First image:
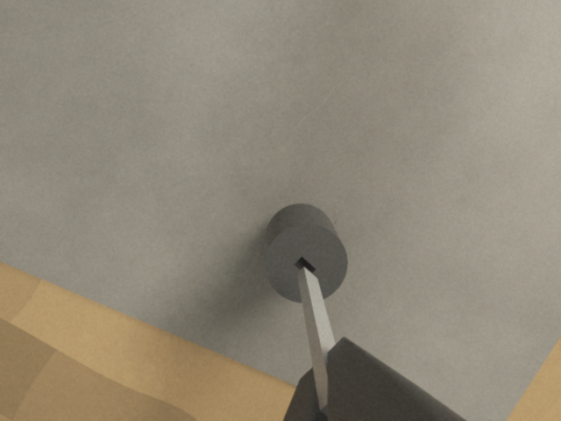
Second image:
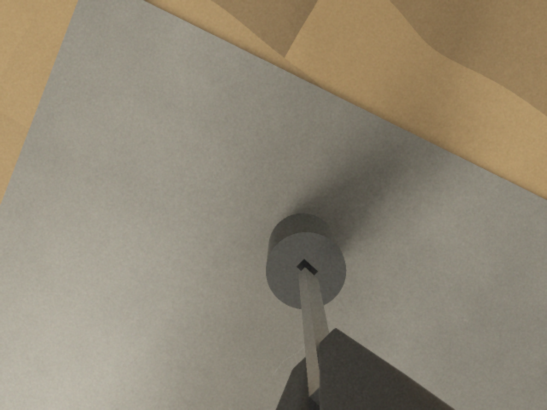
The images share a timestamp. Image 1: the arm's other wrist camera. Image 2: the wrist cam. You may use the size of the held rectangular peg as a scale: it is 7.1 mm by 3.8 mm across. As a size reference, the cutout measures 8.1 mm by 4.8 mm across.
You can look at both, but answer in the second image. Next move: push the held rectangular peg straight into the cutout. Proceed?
Yes. It's lined up and straight, so guide it straight in.

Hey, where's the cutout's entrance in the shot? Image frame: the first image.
x=305, y=266

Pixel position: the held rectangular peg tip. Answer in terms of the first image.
x=307, y=275

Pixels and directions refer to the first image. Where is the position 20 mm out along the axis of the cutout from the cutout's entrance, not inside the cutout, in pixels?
x=308, y=285

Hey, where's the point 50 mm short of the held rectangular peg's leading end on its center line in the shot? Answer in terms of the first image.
x=321, y=338

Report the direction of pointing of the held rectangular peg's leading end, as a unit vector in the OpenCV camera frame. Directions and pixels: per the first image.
[-0.03, -0.22, 0.98]

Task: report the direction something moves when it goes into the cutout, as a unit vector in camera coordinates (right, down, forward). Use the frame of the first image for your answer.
[-0.02, -0.22, 0.98]

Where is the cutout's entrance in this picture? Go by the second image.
x=307, y=269

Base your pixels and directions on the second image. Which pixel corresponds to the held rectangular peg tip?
x=308, y=276

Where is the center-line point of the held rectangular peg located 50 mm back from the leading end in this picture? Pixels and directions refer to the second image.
x=316, y=332

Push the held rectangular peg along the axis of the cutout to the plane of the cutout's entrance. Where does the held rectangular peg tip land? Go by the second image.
x=306, y=268

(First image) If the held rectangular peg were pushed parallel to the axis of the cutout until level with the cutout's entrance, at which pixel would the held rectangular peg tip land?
x=305, y=267
